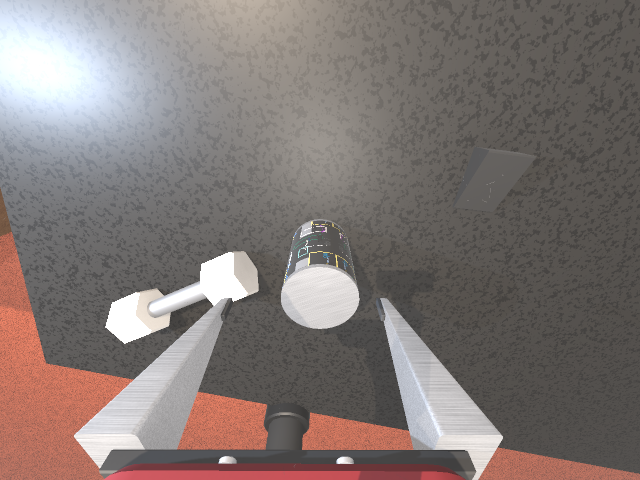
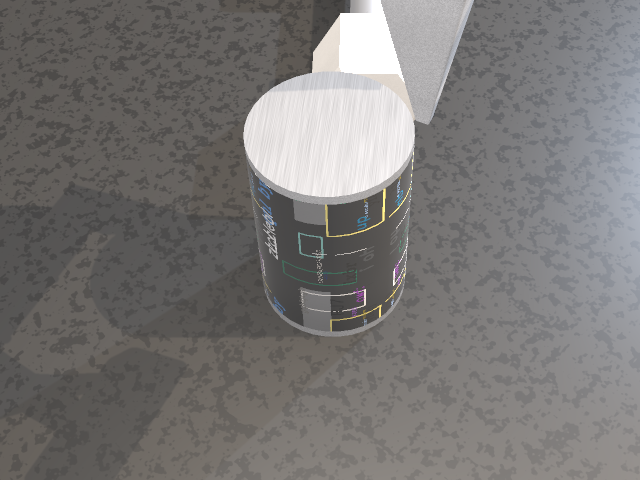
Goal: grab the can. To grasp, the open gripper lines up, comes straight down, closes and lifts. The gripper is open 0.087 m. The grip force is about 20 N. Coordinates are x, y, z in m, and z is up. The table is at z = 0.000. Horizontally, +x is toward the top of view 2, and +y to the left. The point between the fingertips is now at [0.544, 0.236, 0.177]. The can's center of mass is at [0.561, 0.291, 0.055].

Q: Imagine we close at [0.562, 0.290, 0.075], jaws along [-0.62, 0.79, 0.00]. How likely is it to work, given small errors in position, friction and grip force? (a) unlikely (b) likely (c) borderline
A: b
